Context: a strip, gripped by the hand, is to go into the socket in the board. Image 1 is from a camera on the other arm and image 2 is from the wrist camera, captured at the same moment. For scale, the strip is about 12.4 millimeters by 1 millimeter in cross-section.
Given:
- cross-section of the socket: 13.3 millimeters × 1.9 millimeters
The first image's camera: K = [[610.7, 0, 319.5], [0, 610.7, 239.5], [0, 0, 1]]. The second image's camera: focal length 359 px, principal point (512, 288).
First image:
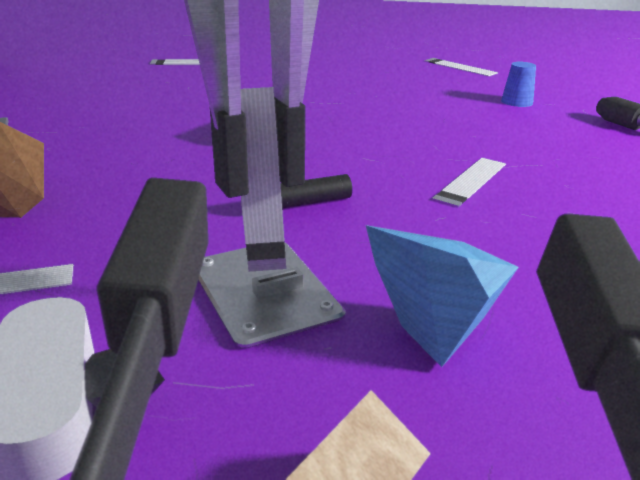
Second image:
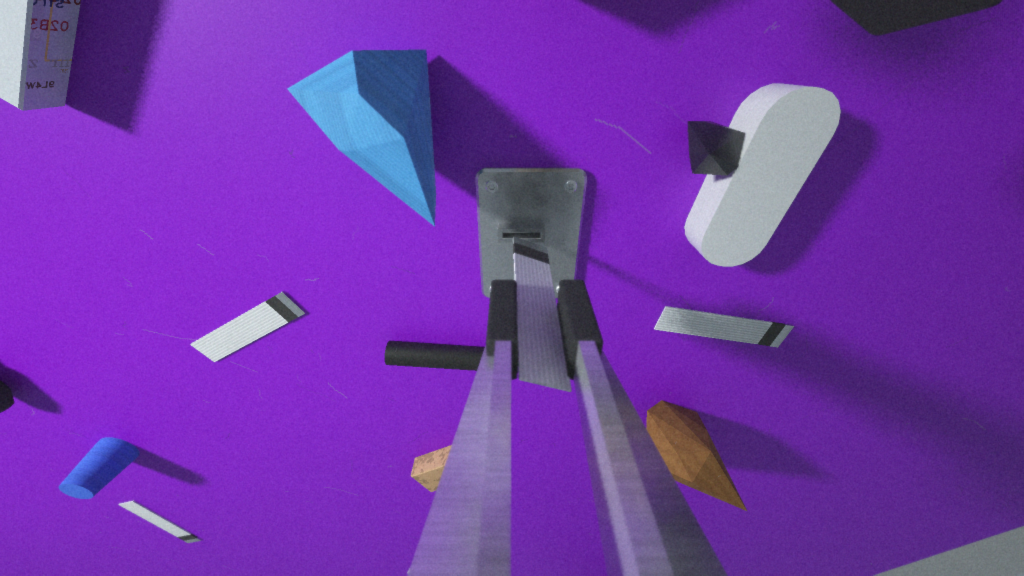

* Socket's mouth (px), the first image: (277, 276)
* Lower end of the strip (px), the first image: (267, 269)
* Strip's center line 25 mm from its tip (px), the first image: (261, 198)
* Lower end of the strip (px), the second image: (529, 243)
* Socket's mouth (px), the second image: (521, 235)
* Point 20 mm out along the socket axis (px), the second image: (522, 263)
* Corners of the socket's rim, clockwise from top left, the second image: (502, 233), (540, 233), (540, 238), (502, 238)
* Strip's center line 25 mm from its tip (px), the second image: (534, 288)
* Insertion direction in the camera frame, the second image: [0.00, -0.54, 0.84]
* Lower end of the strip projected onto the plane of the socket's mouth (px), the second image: (529, 240)
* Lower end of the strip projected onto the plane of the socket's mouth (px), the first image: (267, 275)
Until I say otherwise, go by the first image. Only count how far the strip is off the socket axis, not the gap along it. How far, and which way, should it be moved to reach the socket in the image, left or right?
3.3 mm right
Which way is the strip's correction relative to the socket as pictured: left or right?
Right
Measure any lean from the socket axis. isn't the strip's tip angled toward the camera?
yes
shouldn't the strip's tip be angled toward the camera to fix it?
no
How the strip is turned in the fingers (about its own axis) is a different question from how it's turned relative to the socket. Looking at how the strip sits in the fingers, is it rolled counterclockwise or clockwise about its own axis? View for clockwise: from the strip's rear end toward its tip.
Clockwise
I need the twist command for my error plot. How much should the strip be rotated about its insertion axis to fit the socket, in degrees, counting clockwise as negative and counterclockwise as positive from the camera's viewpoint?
22°
